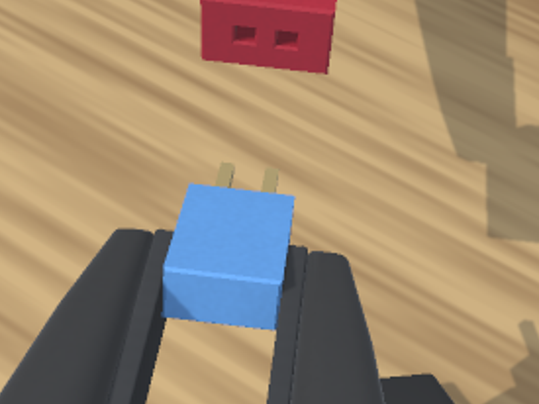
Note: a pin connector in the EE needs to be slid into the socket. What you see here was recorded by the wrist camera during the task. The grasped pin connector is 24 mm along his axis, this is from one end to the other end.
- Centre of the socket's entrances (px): (265, 38)
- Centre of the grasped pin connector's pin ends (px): (249, 171)
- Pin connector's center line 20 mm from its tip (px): (226, 277)
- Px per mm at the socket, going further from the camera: 6.0
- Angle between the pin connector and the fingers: 9°
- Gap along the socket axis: 16.8 mm
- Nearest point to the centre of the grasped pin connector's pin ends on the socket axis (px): (247, 145)
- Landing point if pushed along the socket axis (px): (266, 65)
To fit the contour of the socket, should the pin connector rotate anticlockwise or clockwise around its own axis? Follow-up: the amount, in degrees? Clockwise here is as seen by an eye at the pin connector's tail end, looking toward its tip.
0°
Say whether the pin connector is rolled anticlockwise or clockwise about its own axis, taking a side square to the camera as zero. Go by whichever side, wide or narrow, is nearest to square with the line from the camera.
Anticlockwise
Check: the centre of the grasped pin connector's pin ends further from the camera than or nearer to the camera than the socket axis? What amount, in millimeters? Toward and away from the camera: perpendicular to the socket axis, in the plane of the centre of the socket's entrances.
Further, 4.5 mm
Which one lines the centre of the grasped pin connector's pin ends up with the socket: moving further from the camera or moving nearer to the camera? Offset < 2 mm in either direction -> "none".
Nearer
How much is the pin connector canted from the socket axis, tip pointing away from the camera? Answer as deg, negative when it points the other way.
20
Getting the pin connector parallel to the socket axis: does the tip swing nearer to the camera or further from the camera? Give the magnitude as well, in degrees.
Nearer, 20°
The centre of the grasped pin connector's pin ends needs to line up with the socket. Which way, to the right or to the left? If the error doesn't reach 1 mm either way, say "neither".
neither
